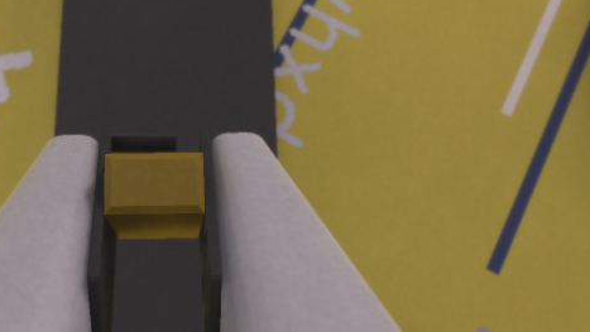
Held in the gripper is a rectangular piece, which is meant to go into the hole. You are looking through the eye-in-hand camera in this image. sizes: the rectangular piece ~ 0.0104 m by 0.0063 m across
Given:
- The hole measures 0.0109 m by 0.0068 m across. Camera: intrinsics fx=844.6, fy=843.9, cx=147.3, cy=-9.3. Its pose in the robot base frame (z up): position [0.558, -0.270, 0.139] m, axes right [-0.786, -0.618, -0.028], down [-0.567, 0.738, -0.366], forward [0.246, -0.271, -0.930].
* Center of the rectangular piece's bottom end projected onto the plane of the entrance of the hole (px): [159, 224]
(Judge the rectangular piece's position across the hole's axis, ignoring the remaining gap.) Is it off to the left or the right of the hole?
right
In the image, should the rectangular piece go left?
Yes
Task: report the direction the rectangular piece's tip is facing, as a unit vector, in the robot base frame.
[0.00, 0.00, -1.00]
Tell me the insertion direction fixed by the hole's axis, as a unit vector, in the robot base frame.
[0.00, 0.00, -1.00]
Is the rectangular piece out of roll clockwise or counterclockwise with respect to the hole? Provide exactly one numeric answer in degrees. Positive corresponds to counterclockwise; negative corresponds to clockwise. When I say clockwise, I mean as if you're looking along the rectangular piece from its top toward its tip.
2
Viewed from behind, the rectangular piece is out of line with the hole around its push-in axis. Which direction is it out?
Counterclockwise
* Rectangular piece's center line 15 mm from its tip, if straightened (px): [156, 199]
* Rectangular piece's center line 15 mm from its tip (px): [156, 199]
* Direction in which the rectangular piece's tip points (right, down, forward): [0.03, 0.37, 0.93]
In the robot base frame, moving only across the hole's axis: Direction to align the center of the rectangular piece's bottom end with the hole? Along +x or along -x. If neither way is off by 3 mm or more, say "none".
+x
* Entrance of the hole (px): [140, 157]
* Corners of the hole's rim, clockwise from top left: [105, 135], [176, 136], [176, 180], [104, 179]
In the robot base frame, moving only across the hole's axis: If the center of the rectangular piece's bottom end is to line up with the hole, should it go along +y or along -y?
-y
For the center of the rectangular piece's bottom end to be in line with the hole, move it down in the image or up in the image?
Up
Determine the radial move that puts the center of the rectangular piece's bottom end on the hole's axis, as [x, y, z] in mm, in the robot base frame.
[8.3, -6.0, 0.0]
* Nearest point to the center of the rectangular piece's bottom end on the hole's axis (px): [137, 142]
